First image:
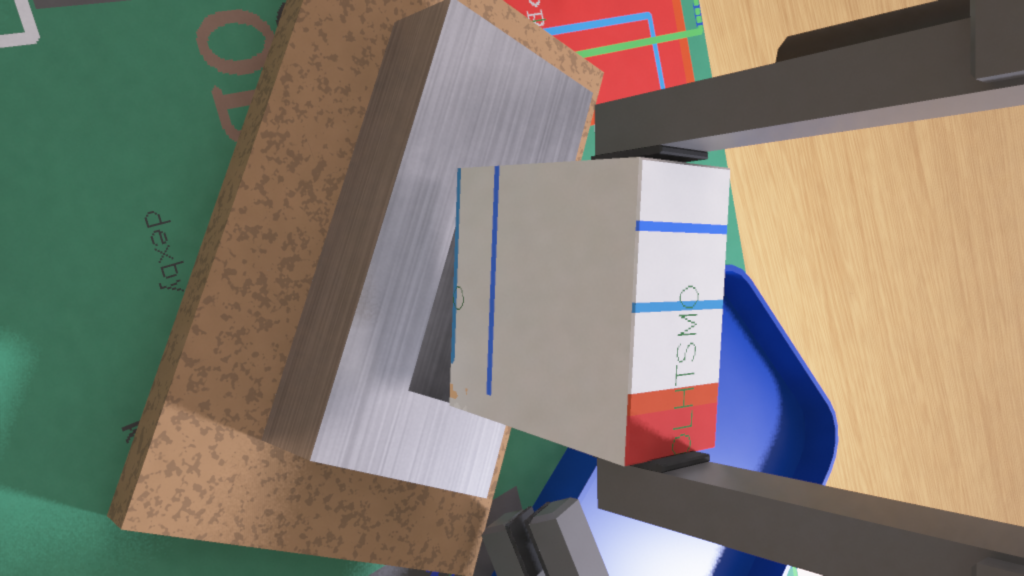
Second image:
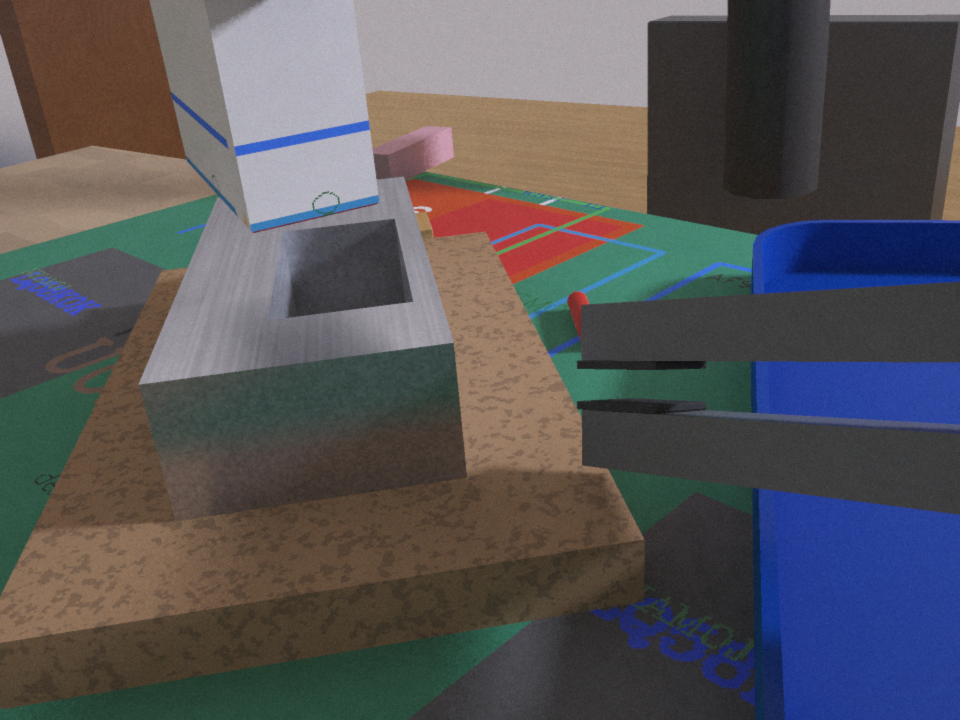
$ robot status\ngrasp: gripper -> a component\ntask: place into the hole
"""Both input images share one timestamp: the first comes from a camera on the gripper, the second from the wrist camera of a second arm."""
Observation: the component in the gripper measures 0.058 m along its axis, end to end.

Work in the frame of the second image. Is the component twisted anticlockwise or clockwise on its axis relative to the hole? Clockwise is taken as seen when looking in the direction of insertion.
Anticlockwise
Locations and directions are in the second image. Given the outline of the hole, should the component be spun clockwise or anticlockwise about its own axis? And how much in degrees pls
Clockwise, 19°
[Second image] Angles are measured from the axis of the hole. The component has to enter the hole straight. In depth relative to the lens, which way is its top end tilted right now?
Toward the lens
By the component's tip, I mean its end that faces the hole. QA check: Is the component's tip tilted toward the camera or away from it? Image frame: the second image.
The tip is tilted 4° away from the camera.
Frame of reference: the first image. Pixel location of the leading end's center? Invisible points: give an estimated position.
(496, 287)
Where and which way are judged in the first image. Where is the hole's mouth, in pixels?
(481, 298)
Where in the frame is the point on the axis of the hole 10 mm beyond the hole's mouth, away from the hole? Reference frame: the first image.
(504, 299)
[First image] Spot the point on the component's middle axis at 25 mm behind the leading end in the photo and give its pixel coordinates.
(564, 296)
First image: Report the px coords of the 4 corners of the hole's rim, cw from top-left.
(469, 176), (545, 216), (492, 415), (408, 390)
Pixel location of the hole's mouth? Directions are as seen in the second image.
(339, 262)
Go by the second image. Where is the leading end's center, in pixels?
(275, 182)
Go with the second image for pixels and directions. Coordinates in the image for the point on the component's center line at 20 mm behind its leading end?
(257, 88)
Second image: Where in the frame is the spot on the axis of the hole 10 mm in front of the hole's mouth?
(333, 220)
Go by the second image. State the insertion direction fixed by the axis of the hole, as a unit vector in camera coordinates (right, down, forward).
[0.07, 0.90, 0.44]
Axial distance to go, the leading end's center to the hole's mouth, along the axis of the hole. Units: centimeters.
2.0 cm
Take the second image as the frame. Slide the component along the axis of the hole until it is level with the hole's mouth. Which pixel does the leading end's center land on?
(290, 268)
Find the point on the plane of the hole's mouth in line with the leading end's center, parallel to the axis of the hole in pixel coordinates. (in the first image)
(449, 285)
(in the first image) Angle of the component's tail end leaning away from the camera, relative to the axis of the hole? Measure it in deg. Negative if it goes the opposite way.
-1
